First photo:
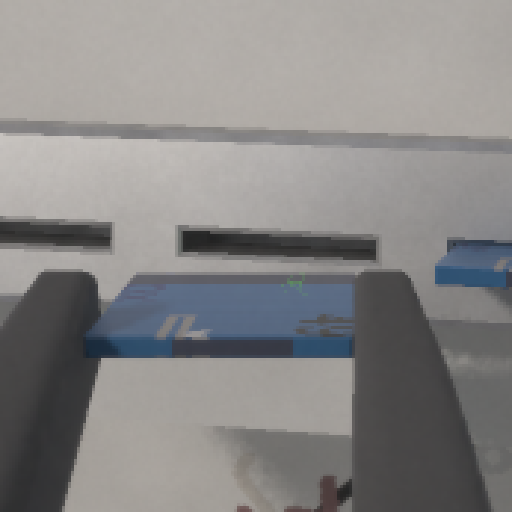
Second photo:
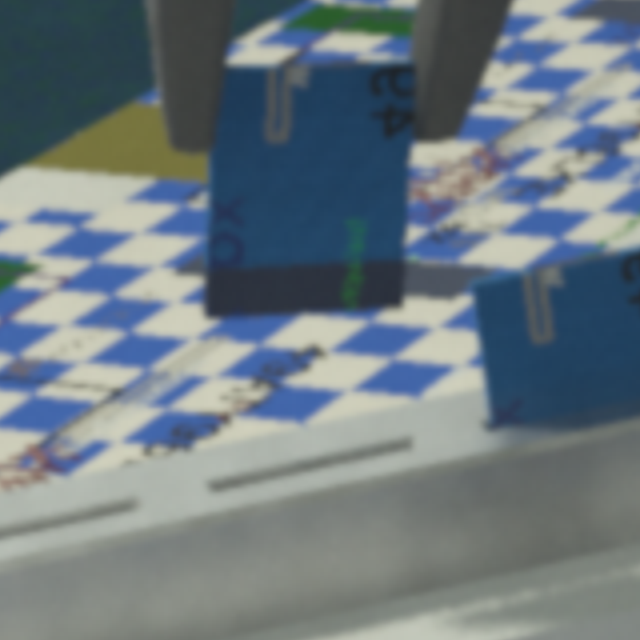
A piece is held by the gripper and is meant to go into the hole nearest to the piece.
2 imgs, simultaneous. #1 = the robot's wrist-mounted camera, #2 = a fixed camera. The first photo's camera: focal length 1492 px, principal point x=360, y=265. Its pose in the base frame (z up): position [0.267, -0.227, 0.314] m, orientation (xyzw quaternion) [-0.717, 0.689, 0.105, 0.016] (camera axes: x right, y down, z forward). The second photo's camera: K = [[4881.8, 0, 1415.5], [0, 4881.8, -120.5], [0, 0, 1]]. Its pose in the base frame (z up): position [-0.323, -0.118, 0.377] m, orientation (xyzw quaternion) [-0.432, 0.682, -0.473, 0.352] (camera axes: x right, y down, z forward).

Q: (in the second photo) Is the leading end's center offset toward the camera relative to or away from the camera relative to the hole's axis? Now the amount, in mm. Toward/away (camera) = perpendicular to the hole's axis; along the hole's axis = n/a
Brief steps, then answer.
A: The second photo: leading end at x=303, y=311, hole at x=313, y=463
The first photo: leading end at x=245, y=282, hole at x=276, y=246
Let g be the gap along the axis, d the offset away from the second photo's camera, and s the offset to the right in the second photo
s ≈ 1.5 mm
In the second photo it looks 18.4 mm out along the axis: 0.92 g + 0.39 d = 18.4
In the first photo it looks 2.1 mm across the axis (down is positive): -0.82 d + 0.57 s = 2.1
Solving: g = 20.6 mm, d = -1.5 mm
=> Toward, 1.5 mm
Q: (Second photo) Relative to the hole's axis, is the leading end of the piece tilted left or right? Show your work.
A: Leading end at x=303, y=311
30 mm back along its center line: x=313, y=79
If it were straight, that would be at x=268, y=81
The difference has a component of 45.4 px right
At about 8.55 px/mm, that's 45.4 / 8.55 = 5.3 mm
Its rear end leans asin(5.3 / 30) = 10° that way, so its leading end points left
=> Left
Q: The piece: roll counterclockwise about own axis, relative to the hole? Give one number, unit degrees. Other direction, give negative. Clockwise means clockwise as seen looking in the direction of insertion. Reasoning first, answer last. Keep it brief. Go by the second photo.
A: Across its leading end, its midline runs from x=203, y=317 to x=401, y=306
Matched to the hole, that would run from x=203, y=316 to x=401, y=307
So it's rolled about 1° counterclockwise
=> 1
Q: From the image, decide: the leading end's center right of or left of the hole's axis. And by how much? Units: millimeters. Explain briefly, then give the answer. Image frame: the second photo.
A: Leading end at x=303, y=311, hole at x=313, y=463
Gap along the axis ≈ 20.6 mm
Pushed straight in, it lands at x=327, y=466
Its miss has a component of 12.7 px right
Scale that way ≈ 8.35 px/mm
Offset = 12.7 / 8.35 = 1.5 mm
=> Right, 1.5 mm
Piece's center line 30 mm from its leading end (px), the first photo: x=220, y=342
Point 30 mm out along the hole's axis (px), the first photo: x=211, y=277
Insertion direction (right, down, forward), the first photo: [0.17, -0.12, 0.98]
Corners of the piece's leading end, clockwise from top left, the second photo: x=202, y=314, x=399, y=303, x=403, y=309, x=205, y=320
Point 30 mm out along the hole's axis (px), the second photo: x=279, y=238
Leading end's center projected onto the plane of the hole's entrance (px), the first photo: x=286, y=260
